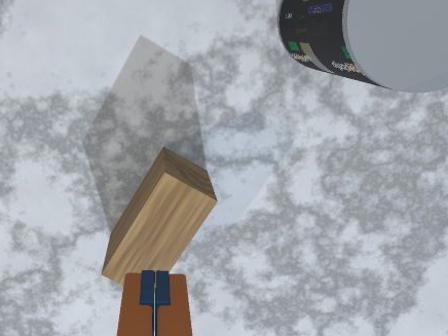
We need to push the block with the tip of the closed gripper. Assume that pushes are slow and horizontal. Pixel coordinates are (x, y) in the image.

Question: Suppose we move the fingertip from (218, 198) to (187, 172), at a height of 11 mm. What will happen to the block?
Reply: It slides, and turns counterclockwise by about 25° (seen from above).
